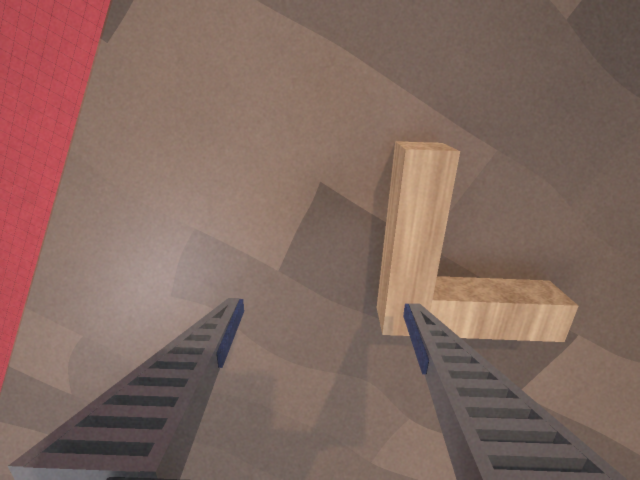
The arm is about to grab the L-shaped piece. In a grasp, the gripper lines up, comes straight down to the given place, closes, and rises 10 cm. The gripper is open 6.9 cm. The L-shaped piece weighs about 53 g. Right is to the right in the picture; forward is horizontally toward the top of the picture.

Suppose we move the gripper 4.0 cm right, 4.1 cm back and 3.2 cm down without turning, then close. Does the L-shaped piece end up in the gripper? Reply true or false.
false

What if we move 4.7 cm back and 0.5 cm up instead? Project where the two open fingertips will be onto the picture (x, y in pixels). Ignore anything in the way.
[250, 393] and [396, 398]

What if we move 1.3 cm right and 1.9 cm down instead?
[279, 283] and [422, 287]
